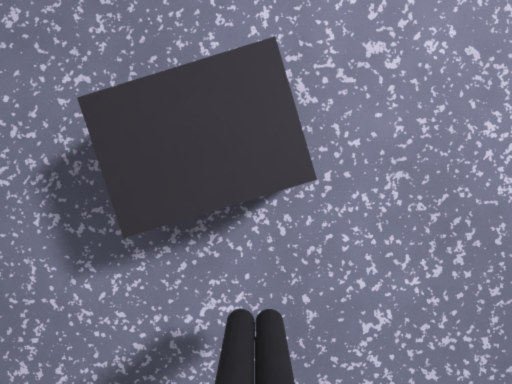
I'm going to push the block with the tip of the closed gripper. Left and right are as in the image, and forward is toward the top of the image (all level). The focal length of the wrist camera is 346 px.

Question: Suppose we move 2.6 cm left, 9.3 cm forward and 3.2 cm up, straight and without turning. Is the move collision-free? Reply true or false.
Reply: true

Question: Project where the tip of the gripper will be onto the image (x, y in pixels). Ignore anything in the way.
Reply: [174, 89]

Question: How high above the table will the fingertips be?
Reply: 7.2 cm

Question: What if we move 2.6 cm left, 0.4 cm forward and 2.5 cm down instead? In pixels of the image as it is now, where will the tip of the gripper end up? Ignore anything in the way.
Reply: [203, 294]

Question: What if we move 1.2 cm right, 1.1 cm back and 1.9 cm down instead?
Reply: [278, 329]

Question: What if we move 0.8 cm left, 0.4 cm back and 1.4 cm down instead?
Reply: [237, 319]

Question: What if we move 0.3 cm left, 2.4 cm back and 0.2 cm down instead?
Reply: [248, 376]

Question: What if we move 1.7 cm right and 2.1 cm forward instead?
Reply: [294, 276]

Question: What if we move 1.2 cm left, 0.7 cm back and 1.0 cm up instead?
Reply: [224, 352]
